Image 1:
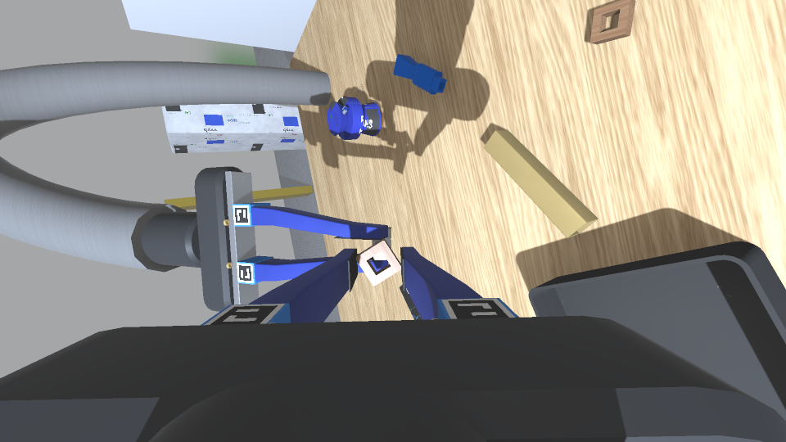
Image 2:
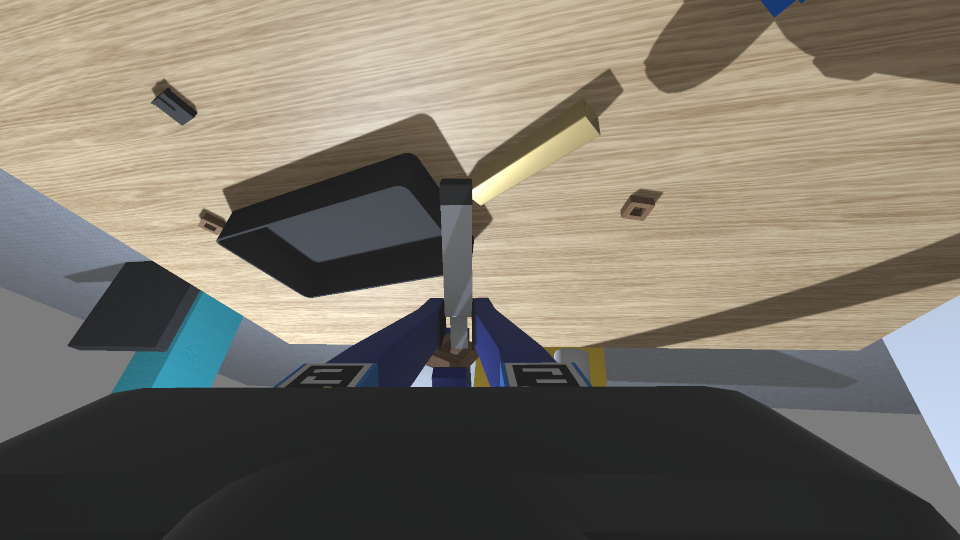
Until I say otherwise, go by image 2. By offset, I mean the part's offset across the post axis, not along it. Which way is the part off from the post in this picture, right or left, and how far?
Left, 4.0 mm
